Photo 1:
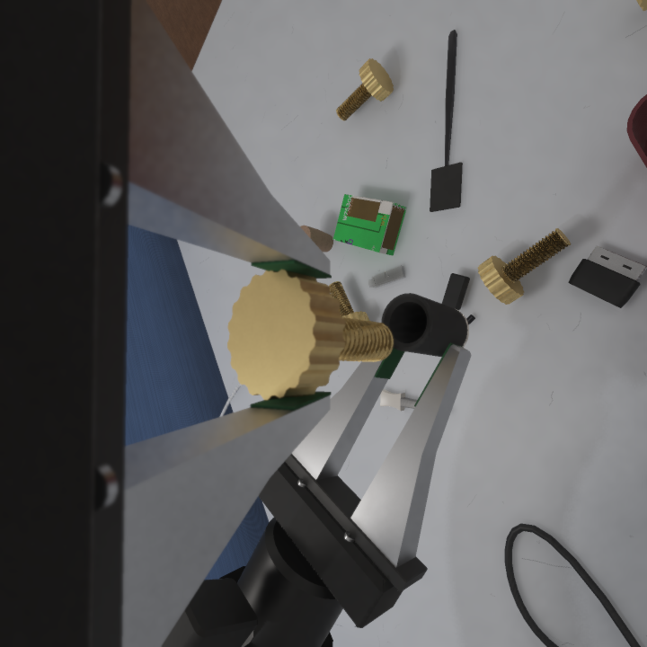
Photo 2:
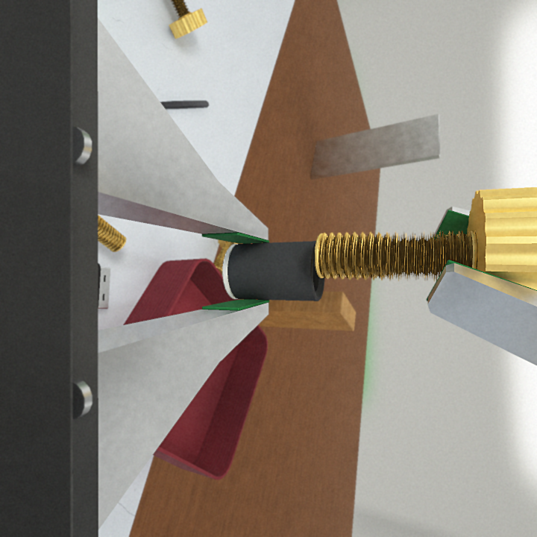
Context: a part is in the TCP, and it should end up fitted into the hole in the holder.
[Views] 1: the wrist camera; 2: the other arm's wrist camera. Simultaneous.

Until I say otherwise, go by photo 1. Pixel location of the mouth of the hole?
(405, 321)

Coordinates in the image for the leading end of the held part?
(377, 342)

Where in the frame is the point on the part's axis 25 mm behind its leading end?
(338, 339)

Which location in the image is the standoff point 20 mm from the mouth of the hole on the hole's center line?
(377, 314)

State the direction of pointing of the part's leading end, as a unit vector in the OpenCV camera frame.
[0.65, 0.08, 0.76]

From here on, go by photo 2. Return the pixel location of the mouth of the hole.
(319, 271)

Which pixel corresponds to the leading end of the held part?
(320, 255)

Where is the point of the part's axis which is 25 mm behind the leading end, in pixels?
(397, 256)

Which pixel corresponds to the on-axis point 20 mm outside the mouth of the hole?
(373, 270)

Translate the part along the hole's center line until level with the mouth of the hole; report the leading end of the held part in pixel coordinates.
(311, 255)

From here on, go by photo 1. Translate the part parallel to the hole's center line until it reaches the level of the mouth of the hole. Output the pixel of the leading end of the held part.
(381, 342)

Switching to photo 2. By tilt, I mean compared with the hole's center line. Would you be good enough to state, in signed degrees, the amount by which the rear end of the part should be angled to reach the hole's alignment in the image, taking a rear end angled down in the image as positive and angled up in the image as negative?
-2°

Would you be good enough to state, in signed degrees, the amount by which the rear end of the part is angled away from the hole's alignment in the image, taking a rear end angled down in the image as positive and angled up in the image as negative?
+2°

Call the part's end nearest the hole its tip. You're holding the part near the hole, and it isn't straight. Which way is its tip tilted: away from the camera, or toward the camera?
away

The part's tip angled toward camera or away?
away

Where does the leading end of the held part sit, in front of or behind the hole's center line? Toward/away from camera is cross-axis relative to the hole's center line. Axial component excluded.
in front

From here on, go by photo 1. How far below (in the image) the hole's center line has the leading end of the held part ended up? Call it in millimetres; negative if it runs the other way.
+10.1

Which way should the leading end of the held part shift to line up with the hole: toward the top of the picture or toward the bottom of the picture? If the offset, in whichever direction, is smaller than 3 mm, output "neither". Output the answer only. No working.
up
